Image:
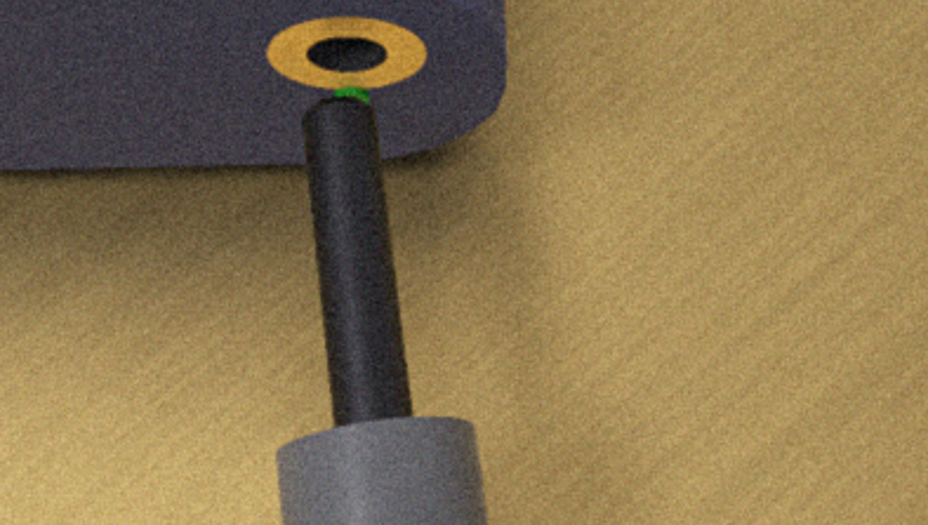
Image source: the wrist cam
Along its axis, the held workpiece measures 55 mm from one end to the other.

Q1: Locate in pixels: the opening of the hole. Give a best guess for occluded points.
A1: (347, 54)

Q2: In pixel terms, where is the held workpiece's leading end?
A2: (337, 105)

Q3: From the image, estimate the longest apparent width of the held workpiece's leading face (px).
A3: 52 px

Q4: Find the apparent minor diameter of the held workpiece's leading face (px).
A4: 19 px

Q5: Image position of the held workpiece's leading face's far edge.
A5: (337, 115)

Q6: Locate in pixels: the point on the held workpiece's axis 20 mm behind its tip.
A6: (380, 482)

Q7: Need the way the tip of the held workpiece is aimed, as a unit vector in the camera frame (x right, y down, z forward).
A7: [-0.15, -0.90, 0.42]

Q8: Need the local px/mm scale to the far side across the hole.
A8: 8.3

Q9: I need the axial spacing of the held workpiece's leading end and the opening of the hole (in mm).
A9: 3.0 mm

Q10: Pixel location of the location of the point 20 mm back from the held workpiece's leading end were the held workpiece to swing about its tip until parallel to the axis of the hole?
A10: (332, 480)

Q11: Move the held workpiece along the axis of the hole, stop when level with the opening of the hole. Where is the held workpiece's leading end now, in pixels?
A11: (338, 56)

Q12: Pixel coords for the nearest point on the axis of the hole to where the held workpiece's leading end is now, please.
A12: (346, 103)

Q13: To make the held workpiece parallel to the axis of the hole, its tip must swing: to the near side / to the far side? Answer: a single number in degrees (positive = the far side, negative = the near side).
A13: 4

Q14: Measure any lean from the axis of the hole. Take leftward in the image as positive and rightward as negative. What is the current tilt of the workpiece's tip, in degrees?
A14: 7°

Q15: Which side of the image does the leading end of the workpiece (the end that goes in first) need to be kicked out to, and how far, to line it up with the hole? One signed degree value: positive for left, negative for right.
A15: -7°

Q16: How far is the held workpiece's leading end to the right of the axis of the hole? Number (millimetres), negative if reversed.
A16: -0.5

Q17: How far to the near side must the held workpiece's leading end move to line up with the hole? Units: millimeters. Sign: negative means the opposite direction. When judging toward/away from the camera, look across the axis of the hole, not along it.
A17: 0.3
